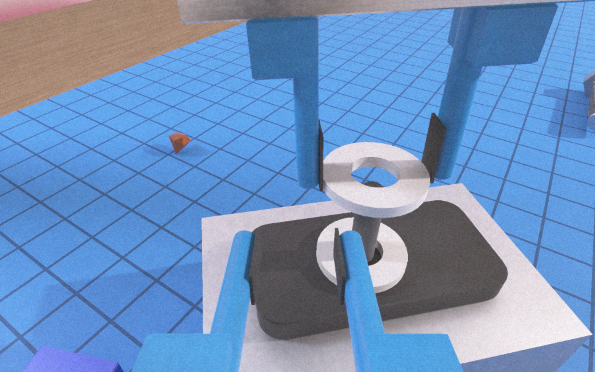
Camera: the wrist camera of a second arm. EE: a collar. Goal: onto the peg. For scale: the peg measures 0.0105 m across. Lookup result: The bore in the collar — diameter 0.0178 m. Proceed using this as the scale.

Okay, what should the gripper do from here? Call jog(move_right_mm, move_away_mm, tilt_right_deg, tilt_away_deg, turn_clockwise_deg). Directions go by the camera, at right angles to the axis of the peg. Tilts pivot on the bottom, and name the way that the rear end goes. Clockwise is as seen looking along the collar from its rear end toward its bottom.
jog(0.3, -1.1, 0, 0, 0)
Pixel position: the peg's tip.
[373, 187]
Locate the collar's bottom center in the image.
[373, 181]
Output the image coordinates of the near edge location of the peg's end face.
[371, 193]
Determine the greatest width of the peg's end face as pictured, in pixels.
20
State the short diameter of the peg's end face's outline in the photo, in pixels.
12
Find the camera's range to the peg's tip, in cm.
13.7 cm
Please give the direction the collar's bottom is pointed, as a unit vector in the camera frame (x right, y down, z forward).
[0.00, 0.77, 0.64]
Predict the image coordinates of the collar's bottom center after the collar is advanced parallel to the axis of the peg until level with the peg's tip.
[372, 185]
